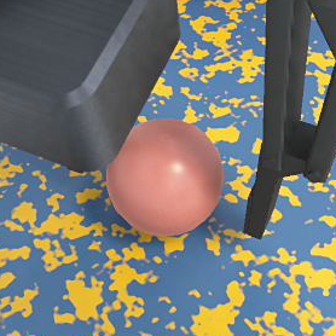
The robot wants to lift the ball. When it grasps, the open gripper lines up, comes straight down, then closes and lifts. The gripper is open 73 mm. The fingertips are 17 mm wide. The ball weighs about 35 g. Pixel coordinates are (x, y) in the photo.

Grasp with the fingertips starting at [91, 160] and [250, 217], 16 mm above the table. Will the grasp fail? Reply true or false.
false
